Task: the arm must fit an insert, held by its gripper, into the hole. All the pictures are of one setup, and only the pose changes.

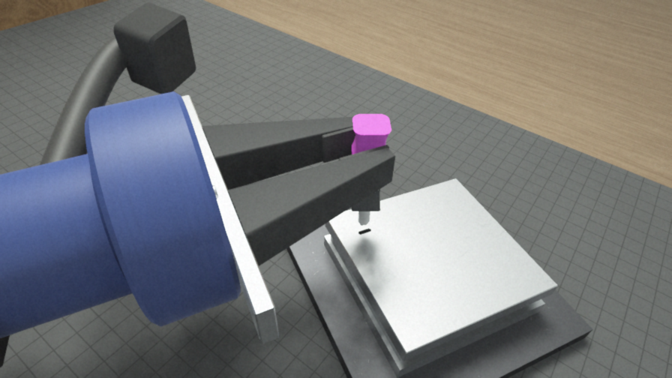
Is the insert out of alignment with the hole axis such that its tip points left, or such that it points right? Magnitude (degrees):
3 degrees right
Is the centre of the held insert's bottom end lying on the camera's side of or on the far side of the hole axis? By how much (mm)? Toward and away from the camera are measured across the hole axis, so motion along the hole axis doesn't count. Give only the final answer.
1 mm to the camera's side
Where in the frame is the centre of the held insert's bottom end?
(363, 225)
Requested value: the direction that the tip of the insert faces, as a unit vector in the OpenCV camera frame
[-0.01, 0.73, 0.69]

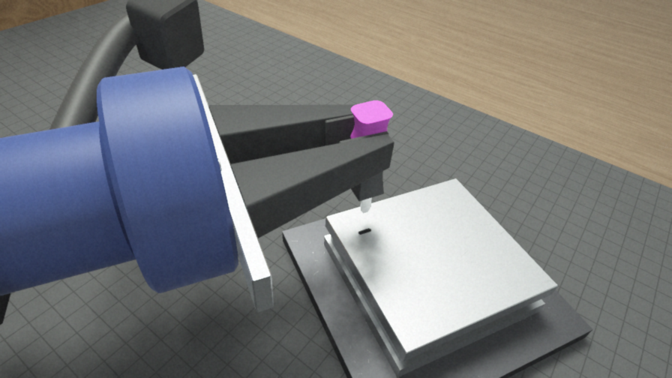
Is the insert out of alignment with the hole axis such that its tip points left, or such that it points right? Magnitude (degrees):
4 degrees right
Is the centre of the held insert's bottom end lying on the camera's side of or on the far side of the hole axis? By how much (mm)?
7 mm to the far side
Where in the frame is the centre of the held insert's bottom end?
(365, 212)
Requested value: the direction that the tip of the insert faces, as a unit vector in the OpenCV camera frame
[0.01, 0.73, 0.69]

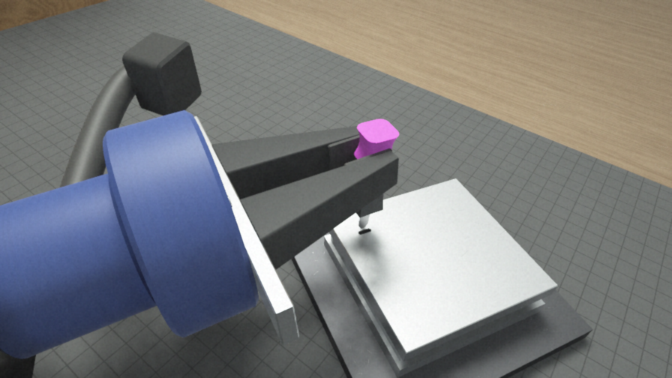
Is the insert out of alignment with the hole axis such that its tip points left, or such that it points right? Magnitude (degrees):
0 degrees
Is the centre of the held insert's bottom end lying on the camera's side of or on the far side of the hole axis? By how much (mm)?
2 mm to the far side
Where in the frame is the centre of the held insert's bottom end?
(362, 227)
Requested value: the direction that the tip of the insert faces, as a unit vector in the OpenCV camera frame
[-0.06, 0.73, 0.68]

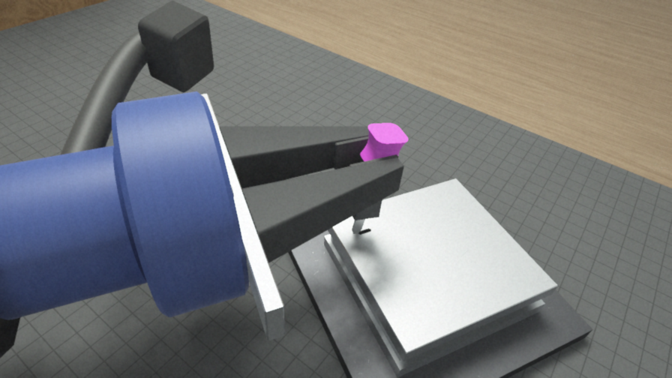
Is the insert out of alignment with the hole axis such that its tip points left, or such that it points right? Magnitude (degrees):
7 degrees left
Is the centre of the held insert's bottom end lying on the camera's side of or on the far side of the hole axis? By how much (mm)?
3 mm to the camera's side
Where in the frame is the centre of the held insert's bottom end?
(355, 233)
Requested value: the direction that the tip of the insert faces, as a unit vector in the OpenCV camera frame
[-0.19, 0.75, 0.63]

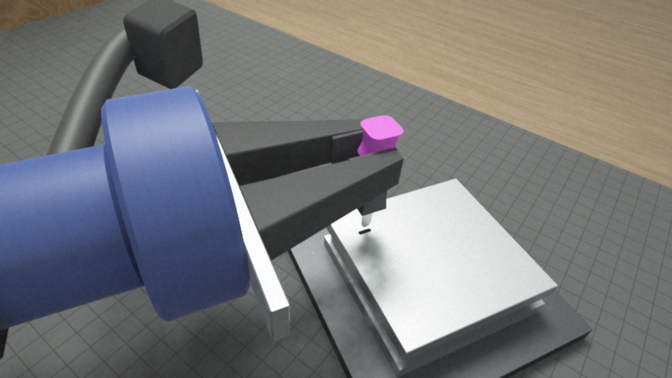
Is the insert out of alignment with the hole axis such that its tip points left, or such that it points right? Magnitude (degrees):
0 degrees
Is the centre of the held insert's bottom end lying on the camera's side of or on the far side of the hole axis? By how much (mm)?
0 mm
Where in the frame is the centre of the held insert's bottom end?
(365, 226)
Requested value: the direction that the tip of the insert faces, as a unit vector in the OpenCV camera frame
[-0.06, 0.73, 0.68]

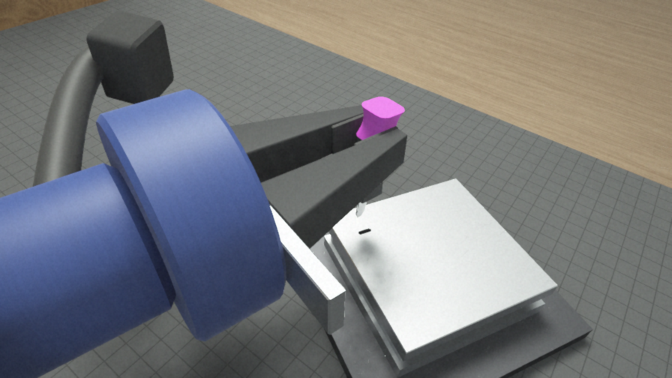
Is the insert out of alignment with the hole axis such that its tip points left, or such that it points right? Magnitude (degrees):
3 degrees left
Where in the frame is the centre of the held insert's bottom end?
(359, 216)
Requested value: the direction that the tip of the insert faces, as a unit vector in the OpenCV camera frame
[-0.13, 0.77, 0.63]

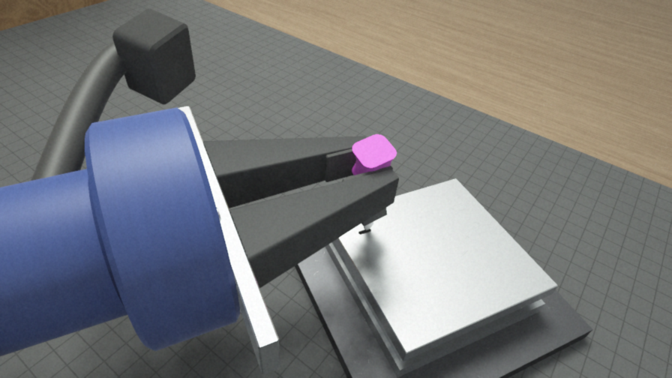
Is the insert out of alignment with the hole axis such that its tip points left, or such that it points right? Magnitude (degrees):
3 degrees right
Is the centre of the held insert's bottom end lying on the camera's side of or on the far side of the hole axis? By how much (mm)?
1 mm to the far side
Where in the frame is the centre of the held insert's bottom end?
(368, 228)
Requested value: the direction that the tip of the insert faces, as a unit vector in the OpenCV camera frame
[0.03, 0.58, 0.81]

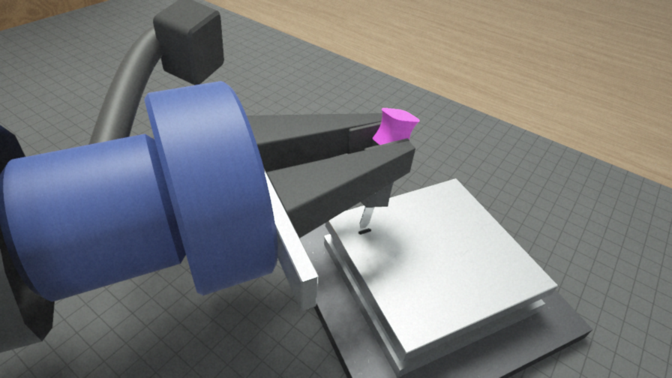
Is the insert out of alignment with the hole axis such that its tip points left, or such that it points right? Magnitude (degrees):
8 degrees left
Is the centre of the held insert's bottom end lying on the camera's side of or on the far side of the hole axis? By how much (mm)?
0 mm
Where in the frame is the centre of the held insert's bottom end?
(362, 227)
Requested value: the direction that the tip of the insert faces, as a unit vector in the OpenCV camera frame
[-0.25, 0.87, 0.43]
